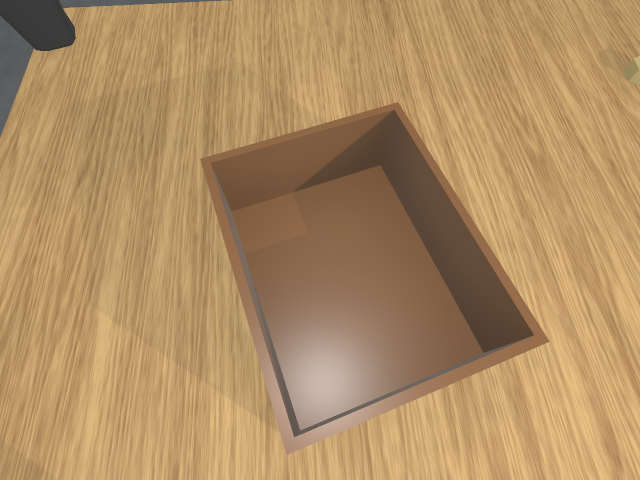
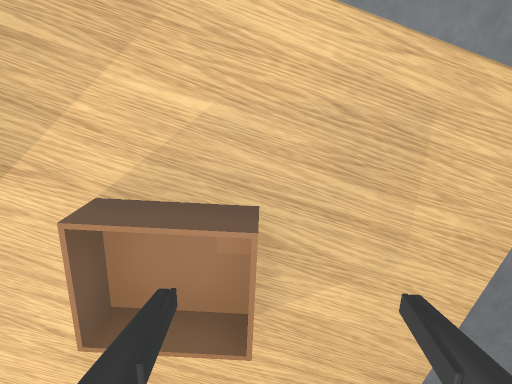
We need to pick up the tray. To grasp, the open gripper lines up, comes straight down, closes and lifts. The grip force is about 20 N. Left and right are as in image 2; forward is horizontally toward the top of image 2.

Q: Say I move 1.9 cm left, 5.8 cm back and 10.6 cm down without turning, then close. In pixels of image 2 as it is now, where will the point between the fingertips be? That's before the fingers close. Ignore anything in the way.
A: (249, 274)

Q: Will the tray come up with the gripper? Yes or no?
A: Yes
